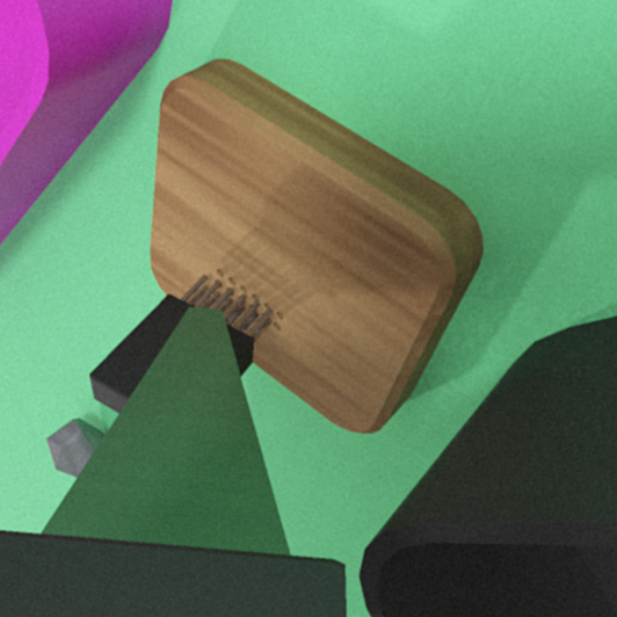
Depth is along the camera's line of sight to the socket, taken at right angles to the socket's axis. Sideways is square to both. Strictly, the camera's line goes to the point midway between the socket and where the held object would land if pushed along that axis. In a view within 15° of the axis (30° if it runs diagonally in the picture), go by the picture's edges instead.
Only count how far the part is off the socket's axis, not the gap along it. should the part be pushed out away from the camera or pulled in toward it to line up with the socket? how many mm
pulled in toward the camera, 1 mm
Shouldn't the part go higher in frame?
No
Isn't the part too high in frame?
Yes
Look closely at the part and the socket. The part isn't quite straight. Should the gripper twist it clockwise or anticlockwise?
clockwise
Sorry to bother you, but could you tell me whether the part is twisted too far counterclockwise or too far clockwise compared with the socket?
Counterclockwise
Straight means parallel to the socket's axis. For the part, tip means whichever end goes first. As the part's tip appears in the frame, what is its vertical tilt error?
Tip tilted up
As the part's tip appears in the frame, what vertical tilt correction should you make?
Tip tilted down
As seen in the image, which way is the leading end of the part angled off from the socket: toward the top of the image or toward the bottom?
top
